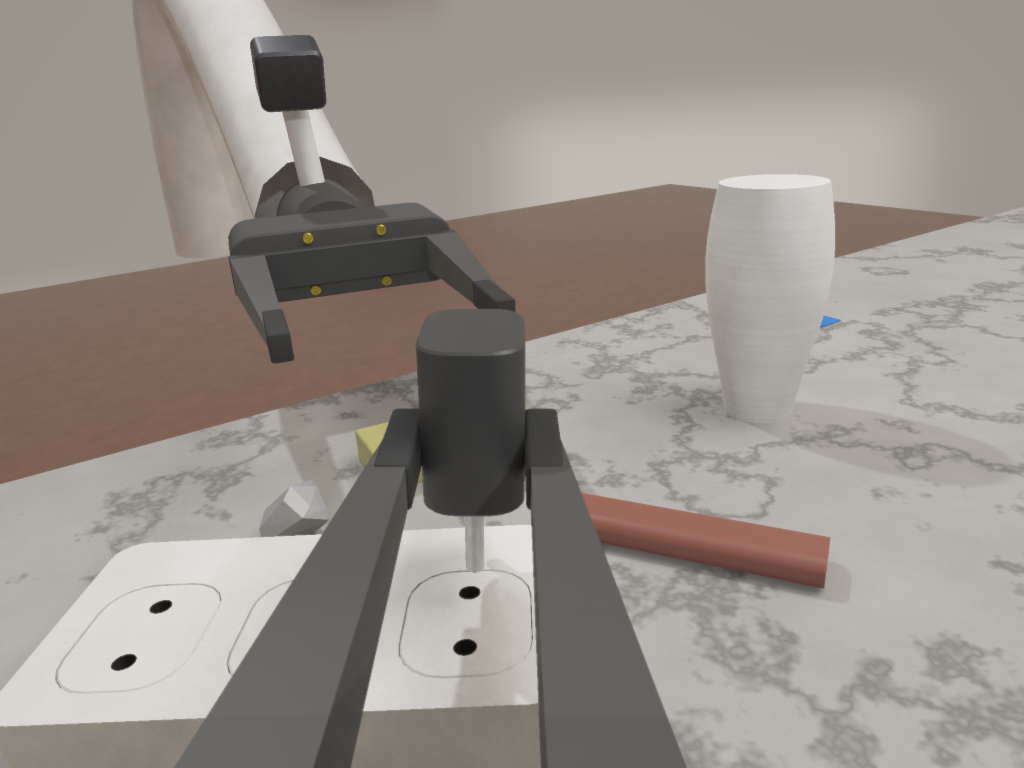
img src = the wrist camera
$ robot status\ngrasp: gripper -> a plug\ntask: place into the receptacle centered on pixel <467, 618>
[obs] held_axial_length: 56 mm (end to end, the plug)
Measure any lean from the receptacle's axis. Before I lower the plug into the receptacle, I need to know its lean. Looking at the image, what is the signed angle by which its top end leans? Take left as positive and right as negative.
-3.2°

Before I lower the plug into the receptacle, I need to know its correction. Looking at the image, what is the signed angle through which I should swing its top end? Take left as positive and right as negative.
3.2°

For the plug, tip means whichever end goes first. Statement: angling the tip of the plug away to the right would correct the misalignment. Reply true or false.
true

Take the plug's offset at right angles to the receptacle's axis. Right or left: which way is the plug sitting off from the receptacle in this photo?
right

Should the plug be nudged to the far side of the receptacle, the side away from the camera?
No

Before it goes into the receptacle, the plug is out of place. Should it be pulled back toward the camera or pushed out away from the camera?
Pulled back

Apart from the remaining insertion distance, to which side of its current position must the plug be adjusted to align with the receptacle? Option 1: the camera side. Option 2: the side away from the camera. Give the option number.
1
